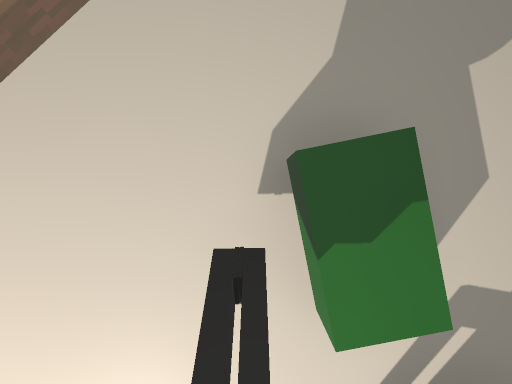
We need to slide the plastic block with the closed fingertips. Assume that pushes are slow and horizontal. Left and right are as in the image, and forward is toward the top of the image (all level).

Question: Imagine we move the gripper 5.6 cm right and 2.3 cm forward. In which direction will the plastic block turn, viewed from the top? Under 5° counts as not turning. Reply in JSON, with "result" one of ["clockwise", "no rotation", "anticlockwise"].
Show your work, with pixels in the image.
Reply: The push goes from [240, 260] to [351, 215].
In the image, it goes mostly right.
The center of mass is at [357, 232]. Projected to the push's height, it's at [364, 235].
The push's line passes above the center of mass.
Pushing right, above the center of mass, turns it clockwise.
Answer: {"result": "clockwise"}

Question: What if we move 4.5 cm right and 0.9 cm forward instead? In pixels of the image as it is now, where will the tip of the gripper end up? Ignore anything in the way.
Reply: [330, 242]

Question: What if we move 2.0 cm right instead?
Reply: [280, 260]
